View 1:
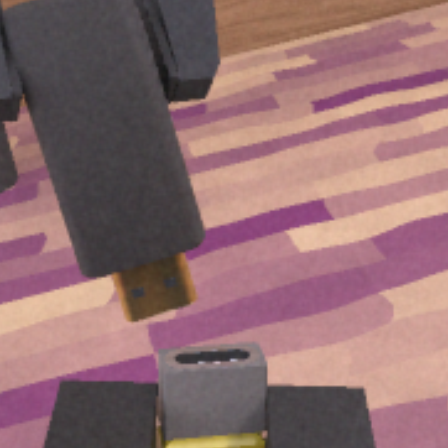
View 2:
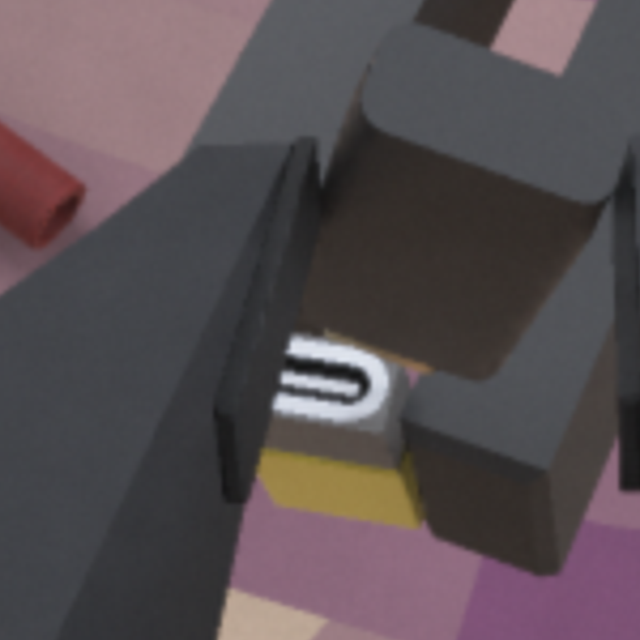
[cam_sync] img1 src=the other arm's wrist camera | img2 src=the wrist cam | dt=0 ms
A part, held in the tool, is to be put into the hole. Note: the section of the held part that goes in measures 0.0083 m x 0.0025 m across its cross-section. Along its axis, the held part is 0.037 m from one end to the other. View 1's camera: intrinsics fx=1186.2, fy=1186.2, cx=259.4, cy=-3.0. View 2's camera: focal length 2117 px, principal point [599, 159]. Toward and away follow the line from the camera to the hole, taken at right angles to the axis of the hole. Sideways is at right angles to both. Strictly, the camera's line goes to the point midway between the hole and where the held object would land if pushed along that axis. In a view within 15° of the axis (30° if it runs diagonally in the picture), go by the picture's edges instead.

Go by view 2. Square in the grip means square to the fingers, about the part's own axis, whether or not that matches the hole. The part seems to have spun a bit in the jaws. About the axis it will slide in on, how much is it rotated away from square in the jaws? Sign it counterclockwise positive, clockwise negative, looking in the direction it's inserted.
-17°
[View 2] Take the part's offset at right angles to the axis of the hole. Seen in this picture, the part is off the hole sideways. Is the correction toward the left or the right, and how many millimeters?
Toward the left, 6 mm
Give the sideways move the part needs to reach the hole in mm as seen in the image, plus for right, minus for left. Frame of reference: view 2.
-6 mm
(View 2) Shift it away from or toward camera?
Away
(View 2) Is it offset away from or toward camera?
Toward
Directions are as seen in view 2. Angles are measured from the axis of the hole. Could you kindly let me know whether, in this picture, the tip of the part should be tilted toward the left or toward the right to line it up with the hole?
The tip should be tilted toward the right.
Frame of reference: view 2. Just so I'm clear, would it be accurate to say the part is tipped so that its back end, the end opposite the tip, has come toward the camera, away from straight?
Yes
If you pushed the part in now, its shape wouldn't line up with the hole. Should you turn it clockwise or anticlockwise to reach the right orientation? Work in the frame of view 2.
Turn it anticlockwise.
